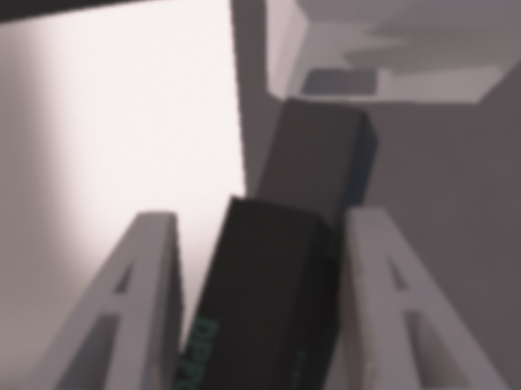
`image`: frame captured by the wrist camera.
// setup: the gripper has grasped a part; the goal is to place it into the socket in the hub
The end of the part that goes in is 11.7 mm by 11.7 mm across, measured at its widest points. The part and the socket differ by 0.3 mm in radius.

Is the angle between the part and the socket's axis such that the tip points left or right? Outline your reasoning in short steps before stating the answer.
Tip at (333, 118)
30 mm back along its center line: (271, 333)
If it were straight, that would be at (340, 342)
The difference has a component of 67.9 px left
At about 7.79 px/mm, that's 67.9 / 7.79 = 8.7 mm
Its tail end leans asin(8.7 / 30) = 17° that way, so its tip points right
Answer: Right
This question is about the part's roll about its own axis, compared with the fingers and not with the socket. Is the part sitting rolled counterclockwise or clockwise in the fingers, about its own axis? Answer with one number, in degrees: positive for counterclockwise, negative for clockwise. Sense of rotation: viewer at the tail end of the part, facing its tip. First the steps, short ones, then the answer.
Across its tip, its midline runs from (295, 111) to (373, 125)
Square in the fingers, that would run from (294, 107) to (373, 129)
So it's rolled about 17° counterclockwise
Answer: +17
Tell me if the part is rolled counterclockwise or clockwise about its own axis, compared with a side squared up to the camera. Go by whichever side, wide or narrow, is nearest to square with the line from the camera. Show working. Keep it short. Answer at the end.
Across its tip, its midline runs from (295, 111) to (373, 125)
Square to the camera, that would run from (294, 107) to (373, 129)
So it's rolled about 17° counterclockwise
Answer: Counterclockwise
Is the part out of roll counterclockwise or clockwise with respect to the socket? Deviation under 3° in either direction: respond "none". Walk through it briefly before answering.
Across its tip, its midline runs from (295, 111) to (373, 125)
Matched to the socket, that would run from (294, 106) to (372, 130)
So it's rolled about 22° counterclockwise
Answer: Counterclockwise
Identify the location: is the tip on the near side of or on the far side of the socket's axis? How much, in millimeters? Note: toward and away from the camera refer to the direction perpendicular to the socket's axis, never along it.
Near side, 6.5 mm
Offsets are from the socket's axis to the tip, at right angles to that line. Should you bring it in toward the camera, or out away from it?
Out away from it
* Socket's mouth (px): (345, 83)
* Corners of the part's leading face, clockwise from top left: (285, 95), (366, 109), (379, 139), (304, 125)
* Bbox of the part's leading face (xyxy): [285, 95, 379, 139]
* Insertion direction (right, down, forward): [-0.01, -0.96, 0.27]
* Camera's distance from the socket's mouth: 12.4 cm
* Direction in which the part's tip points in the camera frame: [0.28, -0.92, 0.27]
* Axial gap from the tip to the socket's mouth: 7.1 mm
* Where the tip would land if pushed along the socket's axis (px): (331, 68)
